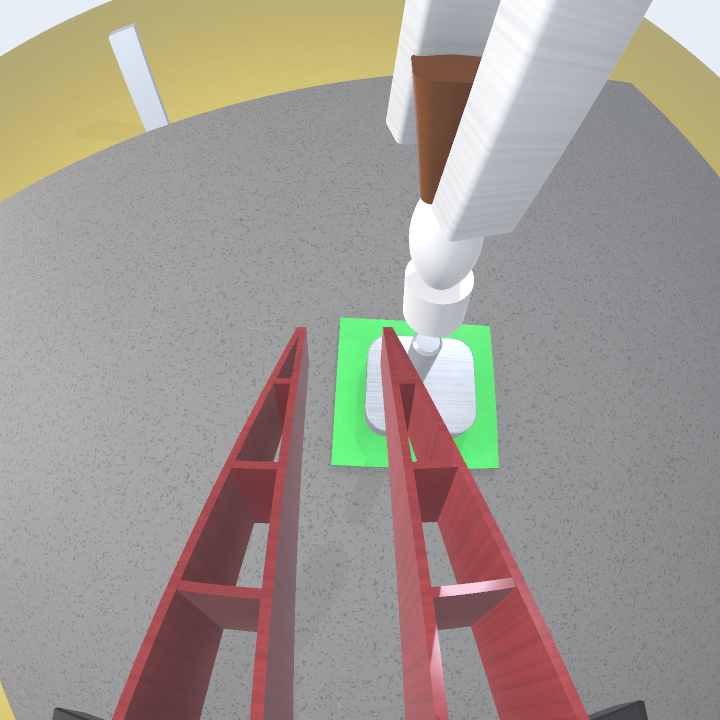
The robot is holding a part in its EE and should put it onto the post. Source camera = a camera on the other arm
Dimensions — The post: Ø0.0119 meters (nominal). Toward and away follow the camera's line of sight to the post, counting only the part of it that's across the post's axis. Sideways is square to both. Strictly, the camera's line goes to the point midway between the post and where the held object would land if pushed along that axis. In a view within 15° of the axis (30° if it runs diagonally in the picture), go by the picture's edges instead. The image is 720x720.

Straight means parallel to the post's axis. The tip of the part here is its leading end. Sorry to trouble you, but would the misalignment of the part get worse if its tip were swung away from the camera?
No
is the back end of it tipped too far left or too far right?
left
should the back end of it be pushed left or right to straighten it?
right
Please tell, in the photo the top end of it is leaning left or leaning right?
left
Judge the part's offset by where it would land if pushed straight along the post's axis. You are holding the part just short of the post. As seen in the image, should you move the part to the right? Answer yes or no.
Yes
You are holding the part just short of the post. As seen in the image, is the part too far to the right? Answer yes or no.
No
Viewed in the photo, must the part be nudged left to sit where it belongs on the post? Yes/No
No
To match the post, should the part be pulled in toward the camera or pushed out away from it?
Pushed out
